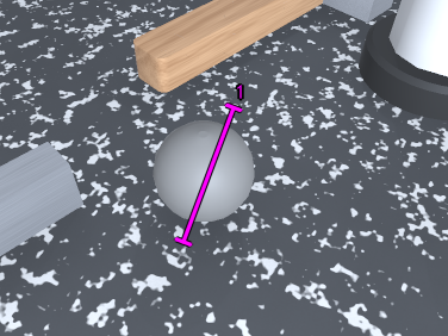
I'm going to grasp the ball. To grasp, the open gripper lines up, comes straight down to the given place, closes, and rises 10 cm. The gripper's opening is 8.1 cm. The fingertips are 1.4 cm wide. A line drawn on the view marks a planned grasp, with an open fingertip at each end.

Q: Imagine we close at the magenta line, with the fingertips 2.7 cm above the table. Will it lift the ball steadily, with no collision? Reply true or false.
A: true
